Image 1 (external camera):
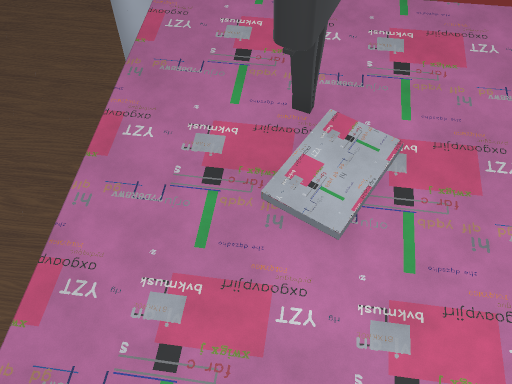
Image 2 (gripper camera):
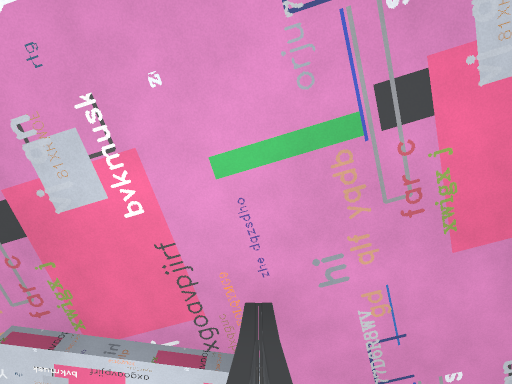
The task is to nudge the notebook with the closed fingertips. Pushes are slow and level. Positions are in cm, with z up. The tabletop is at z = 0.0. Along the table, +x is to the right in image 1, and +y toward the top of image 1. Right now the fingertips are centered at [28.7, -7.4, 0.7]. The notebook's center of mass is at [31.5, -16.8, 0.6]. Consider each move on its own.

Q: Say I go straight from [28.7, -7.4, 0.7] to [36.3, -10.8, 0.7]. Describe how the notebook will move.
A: It slides, and turns clockwise by about 30° (seen from above).

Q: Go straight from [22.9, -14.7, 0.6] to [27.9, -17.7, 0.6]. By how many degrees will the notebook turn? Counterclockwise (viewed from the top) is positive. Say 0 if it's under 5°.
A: 15

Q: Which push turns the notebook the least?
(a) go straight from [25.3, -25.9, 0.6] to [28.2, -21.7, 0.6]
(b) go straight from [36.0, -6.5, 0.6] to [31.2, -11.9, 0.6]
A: (a)
